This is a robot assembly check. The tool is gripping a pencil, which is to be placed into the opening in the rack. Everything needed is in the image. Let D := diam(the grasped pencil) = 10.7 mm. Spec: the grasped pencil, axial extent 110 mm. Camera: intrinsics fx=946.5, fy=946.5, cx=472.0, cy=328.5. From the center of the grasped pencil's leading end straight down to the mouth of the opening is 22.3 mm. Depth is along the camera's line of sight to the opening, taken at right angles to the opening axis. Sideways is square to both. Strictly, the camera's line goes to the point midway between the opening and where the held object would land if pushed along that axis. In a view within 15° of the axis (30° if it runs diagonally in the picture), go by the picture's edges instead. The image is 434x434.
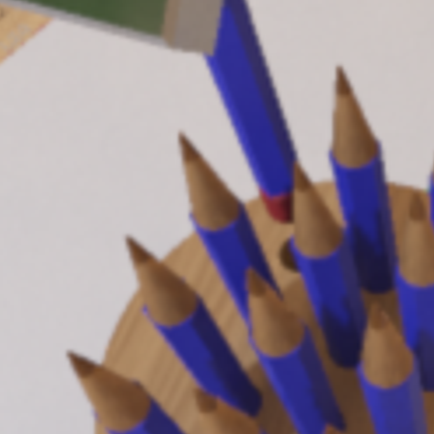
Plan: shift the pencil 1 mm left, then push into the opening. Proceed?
No. Tilt the pencil's back end 4.3 degrees to the near side, pivoting on its lower end. Then make that move, and slide it straight in.

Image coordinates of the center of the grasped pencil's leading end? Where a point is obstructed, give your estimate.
(290, 206)

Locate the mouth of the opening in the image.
(301, 253)

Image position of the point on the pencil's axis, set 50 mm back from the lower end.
(231, 48)

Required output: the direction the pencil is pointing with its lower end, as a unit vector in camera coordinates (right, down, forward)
[0.04, 0.46, 0.89]

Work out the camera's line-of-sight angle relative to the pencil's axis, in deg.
37.1 degrees

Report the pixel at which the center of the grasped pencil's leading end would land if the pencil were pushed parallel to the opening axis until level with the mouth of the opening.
(305, 253)

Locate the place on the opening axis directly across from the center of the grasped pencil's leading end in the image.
(285, 206)
